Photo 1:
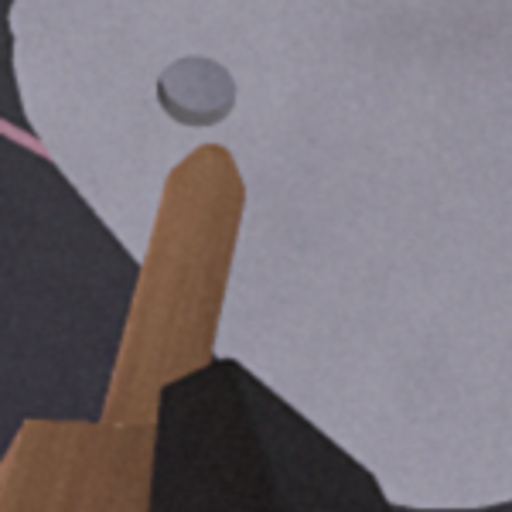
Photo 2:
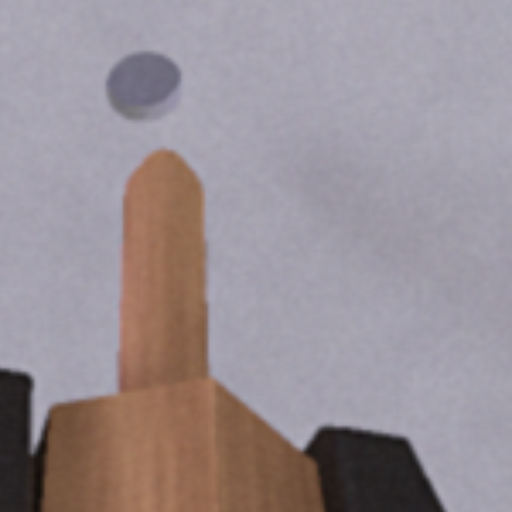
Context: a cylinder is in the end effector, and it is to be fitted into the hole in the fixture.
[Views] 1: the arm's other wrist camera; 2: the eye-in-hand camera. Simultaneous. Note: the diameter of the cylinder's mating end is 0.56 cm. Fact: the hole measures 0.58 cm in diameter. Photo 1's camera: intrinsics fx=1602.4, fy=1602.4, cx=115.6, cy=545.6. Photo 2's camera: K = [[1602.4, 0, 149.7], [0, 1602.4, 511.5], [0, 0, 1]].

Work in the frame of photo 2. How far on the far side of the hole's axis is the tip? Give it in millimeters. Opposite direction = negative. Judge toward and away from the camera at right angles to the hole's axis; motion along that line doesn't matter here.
1.9
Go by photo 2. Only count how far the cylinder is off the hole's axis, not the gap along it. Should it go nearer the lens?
Yes
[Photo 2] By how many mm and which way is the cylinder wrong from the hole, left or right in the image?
0.6 mm right
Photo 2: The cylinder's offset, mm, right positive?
0.6 mm
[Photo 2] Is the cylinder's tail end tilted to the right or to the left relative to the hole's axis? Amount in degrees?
Left, 4°
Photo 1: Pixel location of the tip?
[212, 160]
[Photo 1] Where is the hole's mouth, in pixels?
[196, 92]
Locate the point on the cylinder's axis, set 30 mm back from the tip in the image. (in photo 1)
[133, 488]
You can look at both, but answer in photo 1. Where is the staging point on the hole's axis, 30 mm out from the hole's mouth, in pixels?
[138, 369]
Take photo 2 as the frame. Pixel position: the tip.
[164, 167]
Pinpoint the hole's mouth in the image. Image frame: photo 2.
[145, 87]
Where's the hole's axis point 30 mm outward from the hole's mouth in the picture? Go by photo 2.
[177, 350]
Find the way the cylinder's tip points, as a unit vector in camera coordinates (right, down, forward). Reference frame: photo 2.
[0.01, -0.72, 0.70]
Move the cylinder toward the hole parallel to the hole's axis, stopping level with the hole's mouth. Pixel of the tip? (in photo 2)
[156, 109]
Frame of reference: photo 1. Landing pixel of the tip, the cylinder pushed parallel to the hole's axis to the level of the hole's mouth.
[224, 99]
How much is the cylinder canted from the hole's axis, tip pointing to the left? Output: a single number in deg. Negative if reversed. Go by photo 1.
-2
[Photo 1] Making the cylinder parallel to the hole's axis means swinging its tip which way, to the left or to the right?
Left
